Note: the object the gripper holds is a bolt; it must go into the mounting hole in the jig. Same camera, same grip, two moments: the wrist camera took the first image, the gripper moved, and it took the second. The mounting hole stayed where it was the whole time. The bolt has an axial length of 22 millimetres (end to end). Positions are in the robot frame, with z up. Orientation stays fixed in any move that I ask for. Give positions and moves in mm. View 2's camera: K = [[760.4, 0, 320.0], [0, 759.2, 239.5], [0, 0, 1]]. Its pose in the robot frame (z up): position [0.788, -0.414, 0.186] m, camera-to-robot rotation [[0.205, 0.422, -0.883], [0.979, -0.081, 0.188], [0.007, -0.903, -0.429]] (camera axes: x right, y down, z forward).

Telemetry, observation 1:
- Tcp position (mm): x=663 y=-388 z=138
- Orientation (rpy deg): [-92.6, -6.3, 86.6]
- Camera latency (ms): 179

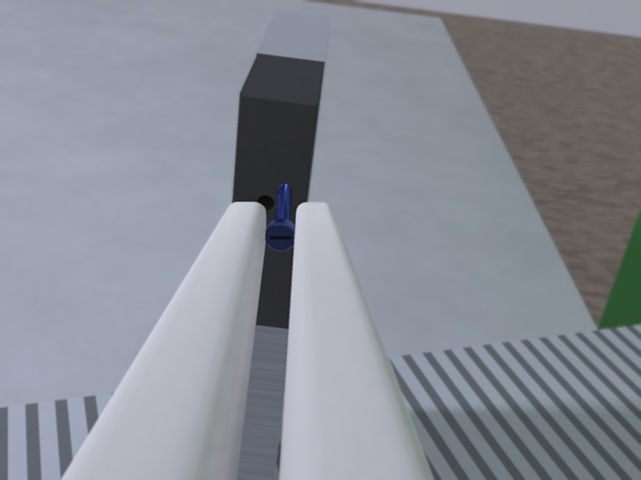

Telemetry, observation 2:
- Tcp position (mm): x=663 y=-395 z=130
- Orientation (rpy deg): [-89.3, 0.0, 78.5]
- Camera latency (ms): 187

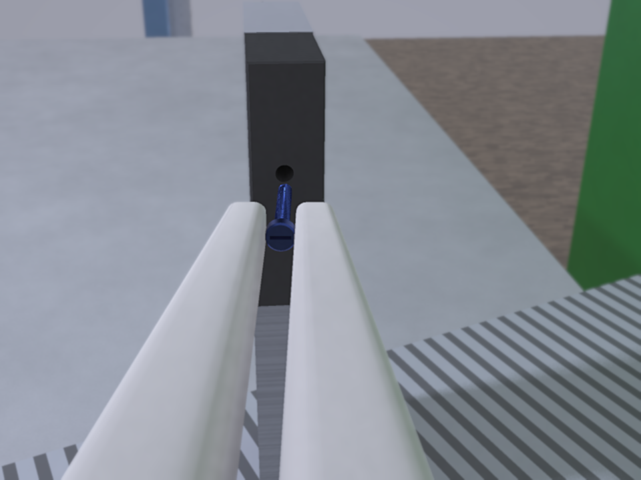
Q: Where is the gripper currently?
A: x=663 y=-395 z=130
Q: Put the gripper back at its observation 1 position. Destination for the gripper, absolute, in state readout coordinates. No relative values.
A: x=663 y=-388 z=138
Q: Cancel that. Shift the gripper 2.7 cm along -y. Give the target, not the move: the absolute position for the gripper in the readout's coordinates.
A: x=663 y=-422 z=130
